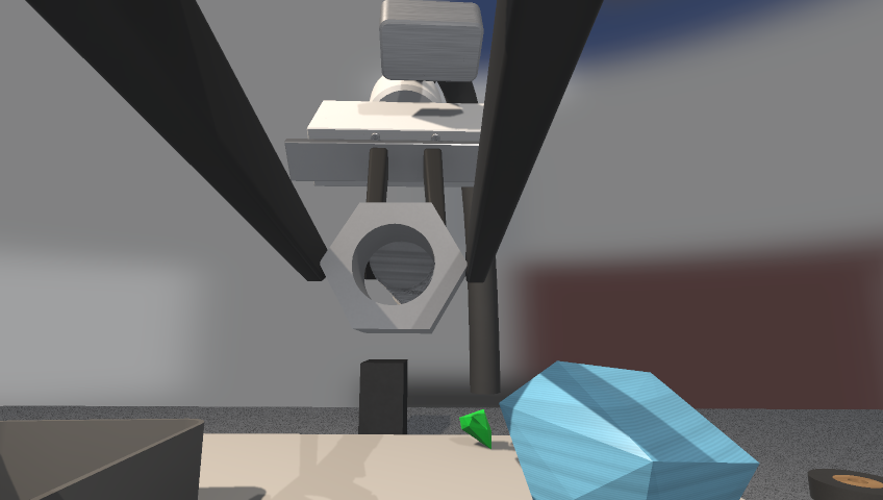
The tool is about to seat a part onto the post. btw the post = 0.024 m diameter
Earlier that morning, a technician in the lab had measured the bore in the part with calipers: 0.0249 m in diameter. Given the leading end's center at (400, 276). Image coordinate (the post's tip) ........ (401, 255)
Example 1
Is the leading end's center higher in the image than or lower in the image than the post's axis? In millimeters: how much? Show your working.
Leading end at (400, 276), post at (401, 255)
Gap along the axis ≈ 0.9 mm
Pushed straight on, it lands at (400, 276)
Its miss has a component of 21.1 px toward the bottom of the picture
Scale that way ≈ 2.85 px/mm
Offset = 21.1 / 2.85 = 7.4 mm
=> lower, 7.4 mm

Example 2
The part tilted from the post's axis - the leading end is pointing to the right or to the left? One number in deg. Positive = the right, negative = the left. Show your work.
Leading end at (400, 276)
20 mm back along its center line: (393, 263)
If it were straight, that would be at (394, 265)
The difference has a component of 0.9 px to the left
At about 3.35 px/mm, that's 0.9 / 3.35 = 0.3 mm
Its rear end leans asin(0.3 / 20) = 1° that way, so its leading end points to the right
=> 1

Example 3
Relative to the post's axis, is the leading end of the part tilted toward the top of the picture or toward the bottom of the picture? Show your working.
Leading end at (400, 276)
20 mm back along its center line: (393, 263)
If it were straight, that would be at (394, 265)
The difference has a component of 2.1 px toward the top of the picture
At about 3.3 px/mm, that's 2.1 / 3.3 = 0.6 mm
Its rear end leans asin(0.6 / 20) = 2° that way, so its leading end points toward the bottom of the picture
=> down

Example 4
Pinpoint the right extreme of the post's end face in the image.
(432, 255)

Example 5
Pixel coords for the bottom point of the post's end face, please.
(401, 286)

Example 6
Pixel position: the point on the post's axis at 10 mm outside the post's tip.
(399, 249)
